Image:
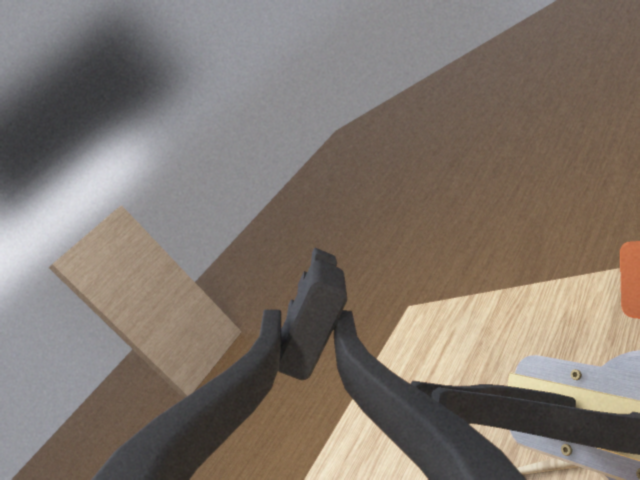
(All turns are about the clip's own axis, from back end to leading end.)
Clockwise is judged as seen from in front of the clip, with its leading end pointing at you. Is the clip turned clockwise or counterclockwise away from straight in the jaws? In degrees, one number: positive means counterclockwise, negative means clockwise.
22
